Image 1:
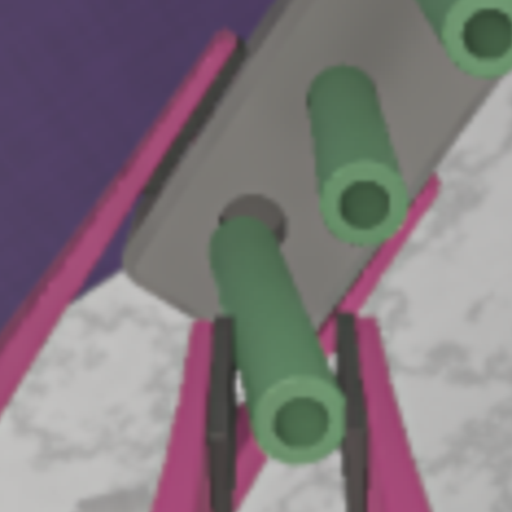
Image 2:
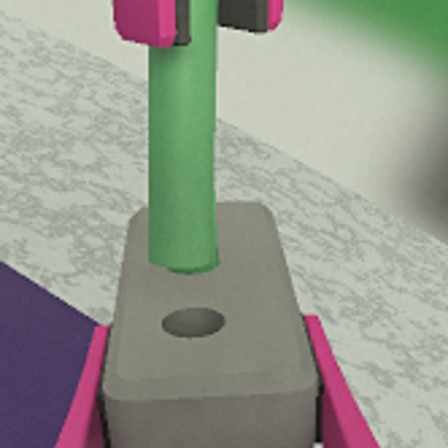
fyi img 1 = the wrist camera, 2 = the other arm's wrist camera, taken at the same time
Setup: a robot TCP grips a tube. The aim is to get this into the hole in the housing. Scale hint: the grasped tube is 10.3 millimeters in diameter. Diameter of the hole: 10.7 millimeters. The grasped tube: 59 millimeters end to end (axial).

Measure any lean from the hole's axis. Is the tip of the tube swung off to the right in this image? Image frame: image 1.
No.
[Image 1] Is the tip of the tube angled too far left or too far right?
Too far left
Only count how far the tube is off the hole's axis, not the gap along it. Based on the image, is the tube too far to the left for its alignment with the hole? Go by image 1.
Yes
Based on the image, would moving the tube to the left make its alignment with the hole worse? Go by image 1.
Yes
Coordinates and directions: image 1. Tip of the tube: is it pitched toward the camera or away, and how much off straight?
Away, 3°
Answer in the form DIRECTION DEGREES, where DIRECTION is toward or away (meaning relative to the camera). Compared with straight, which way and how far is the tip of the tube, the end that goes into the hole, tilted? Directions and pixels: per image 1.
away 3
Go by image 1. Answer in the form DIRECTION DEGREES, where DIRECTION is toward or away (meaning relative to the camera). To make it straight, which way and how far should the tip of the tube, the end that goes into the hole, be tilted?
toward 3
